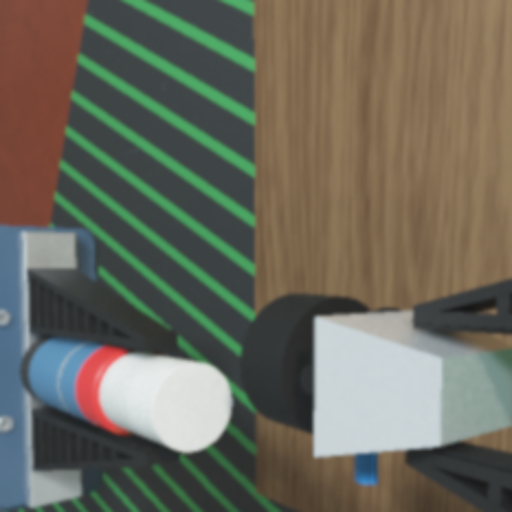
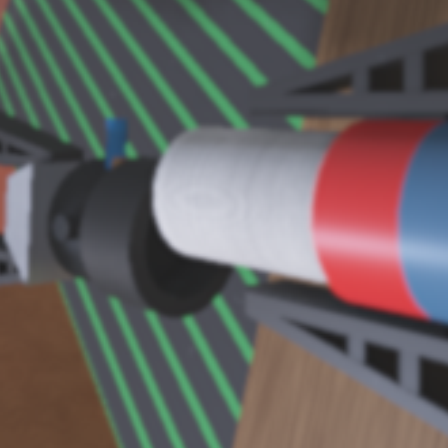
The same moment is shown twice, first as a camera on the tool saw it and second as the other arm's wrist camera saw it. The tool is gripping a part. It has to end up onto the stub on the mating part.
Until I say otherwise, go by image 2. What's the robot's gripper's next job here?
Tilt the part's rear end 2° down in the image, pivoting on its leading end. Shift the part 8 mm up in the image and 16 mm towards the camera. Then slide it straight on.
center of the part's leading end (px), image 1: [294, 358]
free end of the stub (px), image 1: [193, 407]
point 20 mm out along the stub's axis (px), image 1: [243, 421]
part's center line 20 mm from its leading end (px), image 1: [358, 370]
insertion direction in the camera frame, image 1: [-0.66, -0.01, 0.75]
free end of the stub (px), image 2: [202, 191]
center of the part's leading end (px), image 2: [189, 240]
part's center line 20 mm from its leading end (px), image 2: [120, 224]
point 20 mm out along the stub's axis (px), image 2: [120, 181]
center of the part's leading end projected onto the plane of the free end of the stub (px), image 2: [263, 254]
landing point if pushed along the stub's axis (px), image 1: [248, 352]

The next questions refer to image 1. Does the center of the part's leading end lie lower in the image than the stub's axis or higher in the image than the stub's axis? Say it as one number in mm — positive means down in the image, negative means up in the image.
-15

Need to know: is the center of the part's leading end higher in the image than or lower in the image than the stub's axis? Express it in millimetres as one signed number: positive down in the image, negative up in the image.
-15
